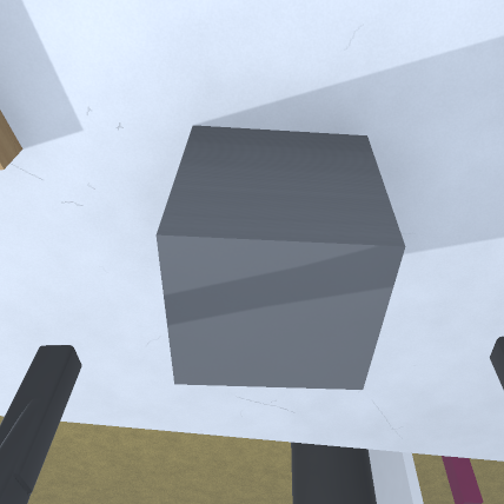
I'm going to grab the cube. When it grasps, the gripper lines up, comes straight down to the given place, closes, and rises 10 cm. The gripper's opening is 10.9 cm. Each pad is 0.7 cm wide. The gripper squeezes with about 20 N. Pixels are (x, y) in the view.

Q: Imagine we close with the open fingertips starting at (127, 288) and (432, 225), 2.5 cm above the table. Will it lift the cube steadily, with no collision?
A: Yes
